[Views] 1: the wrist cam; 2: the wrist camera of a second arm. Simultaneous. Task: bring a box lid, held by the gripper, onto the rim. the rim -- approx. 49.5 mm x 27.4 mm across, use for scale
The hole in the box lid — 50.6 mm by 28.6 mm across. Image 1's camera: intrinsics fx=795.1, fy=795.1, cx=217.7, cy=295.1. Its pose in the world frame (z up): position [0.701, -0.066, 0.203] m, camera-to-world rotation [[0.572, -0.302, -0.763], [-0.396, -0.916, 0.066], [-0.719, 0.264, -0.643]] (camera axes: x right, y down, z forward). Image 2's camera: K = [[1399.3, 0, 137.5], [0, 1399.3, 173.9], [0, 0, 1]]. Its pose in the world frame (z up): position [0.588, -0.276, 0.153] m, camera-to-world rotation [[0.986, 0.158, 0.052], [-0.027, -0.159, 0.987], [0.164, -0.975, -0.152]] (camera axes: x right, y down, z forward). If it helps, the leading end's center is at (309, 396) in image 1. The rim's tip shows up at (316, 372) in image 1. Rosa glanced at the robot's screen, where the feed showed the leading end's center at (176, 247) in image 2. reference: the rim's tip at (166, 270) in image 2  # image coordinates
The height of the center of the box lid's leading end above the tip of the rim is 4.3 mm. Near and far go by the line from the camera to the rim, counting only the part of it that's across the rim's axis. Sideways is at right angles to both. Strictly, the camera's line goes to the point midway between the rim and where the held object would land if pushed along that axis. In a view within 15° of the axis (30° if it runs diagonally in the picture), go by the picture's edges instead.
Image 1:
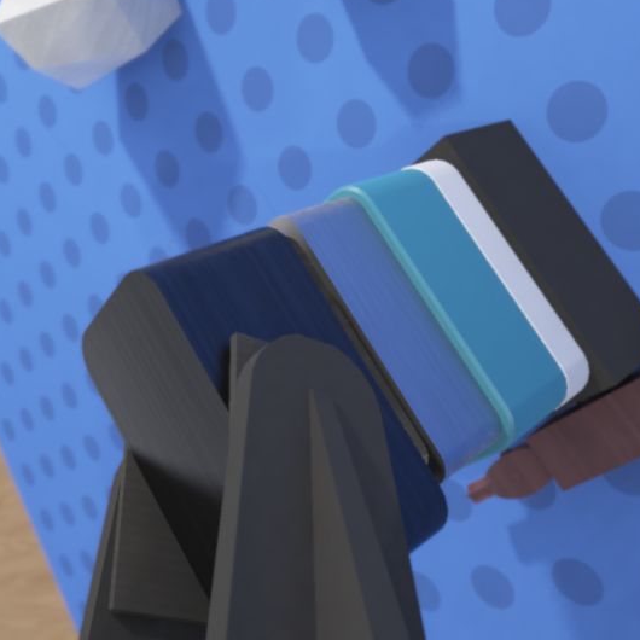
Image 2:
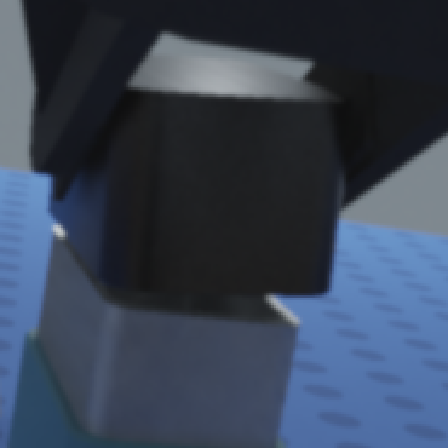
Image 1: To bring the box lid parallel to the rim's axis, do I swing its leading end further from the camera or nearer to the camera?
further

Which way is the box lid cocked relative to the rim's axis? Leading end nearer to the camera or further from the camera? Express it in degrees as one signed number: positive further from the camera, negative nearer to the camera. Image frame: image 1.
-4

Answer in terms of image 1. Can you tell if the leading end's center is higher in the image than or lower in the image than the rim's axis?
lower

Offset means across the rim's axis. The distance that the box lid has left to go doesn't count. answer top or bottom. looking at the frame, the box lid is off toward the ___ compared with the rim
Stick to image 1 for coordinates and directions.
bottom

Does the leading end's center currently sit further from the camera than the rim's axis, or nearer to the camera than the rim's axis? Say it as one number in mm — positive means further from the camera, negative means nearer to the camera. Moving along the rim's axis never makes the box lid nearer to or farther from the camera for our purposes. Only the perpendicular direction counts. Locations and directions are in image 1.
-0.3

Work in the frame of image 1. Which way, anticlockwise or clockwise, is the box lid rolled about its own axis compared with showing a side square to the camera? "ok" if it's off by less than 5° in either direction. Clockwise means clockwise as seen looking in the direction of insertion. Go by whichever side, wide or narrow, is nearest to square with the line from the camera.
ok

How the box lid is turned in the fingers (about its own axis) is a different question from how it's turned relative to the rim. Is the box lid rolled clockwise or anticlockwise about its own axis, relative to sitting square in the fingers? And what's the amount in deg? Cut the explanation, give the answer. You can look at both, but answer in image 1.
0°
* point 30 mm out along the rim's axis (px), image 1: (182, 440)
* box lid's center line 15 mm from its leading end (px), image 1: (241, 432)
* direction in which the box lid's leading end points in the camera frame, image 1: [0.76, -0.29, 0.58]
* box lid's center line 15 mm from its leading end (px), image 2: (186, 145)
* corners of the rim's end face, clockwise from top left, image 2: (49, 223), (211, 242), (308, 329), (108, 307)
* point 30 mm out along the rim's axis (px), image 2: (201, 69)
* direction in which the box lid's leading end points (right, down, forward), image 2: [-0.09, 0.98, 0.16]
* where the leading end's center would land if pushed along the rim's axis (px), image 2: (171, 276)
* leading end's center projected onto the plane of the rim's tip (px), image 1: (325, 387)

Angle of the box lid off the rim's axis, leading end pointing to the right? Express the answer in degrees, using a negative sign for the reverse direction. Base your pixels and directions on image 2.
4

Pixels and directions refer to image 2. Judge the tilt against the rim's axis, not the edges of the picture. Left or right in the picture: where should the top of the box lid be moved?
Right
